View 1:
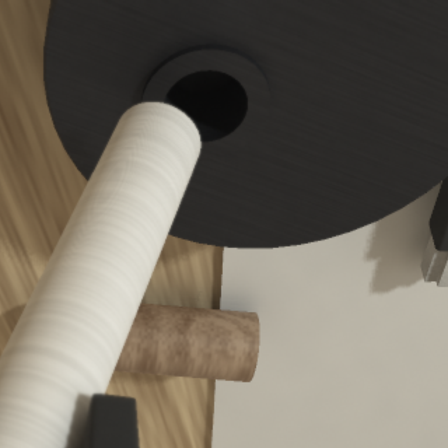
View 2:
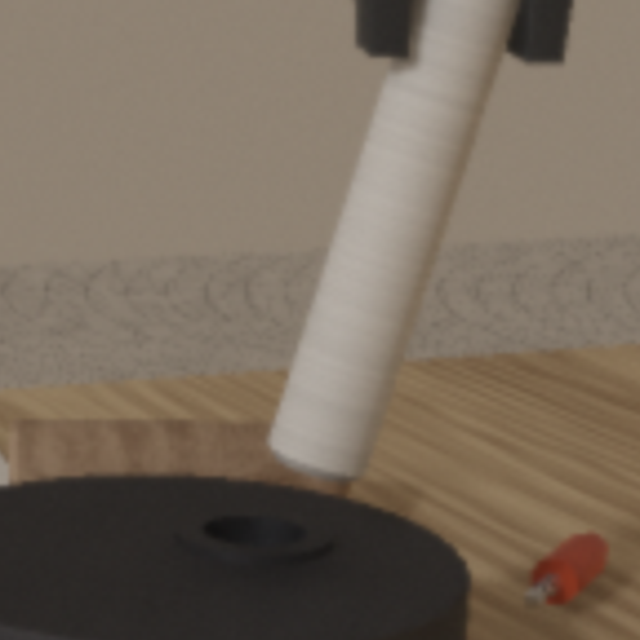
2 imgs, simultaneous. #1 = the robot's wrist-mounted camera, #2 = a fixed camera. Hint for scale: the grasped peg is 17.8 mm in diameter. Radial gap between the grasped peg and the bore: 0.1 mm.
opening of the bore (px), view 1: (205, 107)
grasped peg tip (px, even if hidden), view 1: (160, 134)
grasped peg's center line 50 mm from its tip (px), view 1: (83, 306)
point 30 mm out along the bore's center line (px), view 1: (209, 201)
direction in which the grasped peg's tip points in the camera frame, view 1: [0.33, -0.76, 0.57]
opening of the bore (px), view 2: (254, 530)
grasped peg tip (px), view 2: (313, 467)
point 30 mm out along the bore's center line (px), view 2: (263, 362)
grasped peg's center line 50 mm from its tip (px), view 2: (402, 195)
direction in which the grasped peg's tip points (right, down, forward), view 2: [-0.30, 0.95, 0.07]
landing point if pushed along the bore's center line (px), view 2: (310, 532)
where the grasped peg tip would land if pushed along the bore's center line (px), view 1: (161, 100)
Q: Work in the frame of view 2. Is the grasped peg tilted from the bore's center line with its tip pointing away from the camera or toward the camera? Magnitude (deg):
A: toward, 3°
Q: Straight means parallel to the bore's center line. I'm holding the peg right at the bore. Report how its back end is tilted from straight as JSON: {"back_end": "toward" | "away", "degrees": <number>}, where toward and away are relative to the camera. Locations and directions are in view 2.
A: {"back_end": "away", "degrees": 3}
